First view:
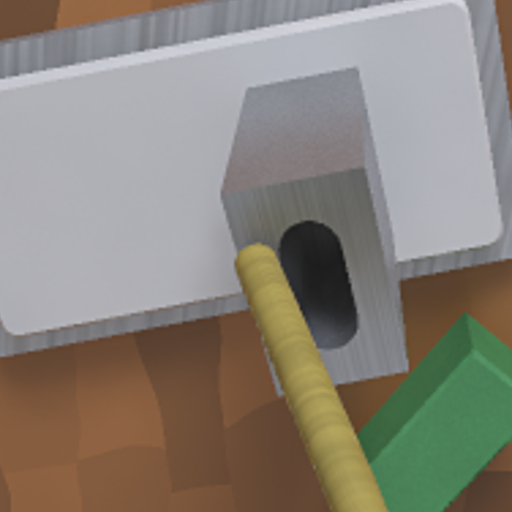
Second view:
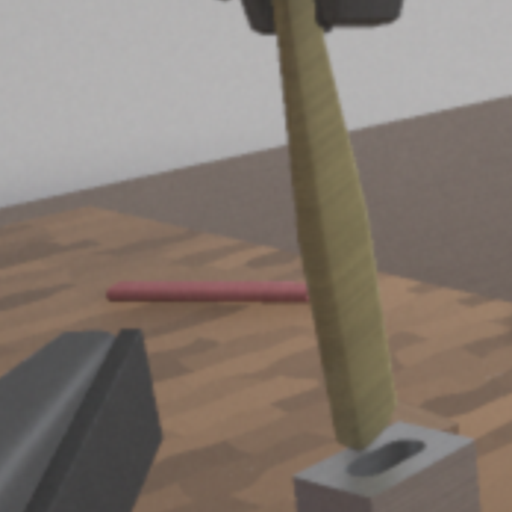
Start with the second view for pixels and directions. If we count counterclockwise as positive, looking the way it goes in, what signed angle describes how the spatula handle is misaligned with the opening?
3°
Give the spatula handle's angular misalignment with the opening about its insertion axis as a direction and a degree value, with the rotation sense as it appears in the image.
anticlockwise 3 deg
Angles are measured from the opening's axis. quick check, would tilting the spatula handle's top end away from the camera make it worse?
no
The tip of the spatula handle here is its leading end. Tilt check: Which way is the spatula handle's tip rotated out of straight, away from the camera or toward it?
The tip is rotated 21° away from the camera.
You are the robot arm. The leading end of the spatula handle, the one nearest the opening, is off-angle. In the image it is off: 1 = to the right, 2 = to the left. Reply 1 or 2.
1
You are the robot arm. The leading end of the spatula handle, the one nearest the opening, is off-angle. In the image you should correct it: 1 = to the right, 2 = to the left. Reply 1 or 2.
2
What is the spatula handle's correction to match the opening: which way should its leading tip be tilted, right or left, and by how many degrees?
Left, 3 degrees
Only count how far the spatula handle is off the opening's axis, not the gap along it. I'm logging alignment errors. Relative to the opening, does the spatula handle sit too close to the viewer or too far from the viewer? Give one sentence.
It sits too far from the viewer.
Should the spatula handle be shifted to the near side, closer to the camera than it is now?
Yes
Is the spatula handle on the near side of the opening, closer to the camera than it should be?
No
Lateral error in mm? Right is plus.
-2.7 mm
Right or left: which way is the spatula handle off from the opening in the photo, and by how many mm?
Left, 2.7 mm
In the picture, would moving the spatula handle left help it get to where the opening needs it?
No
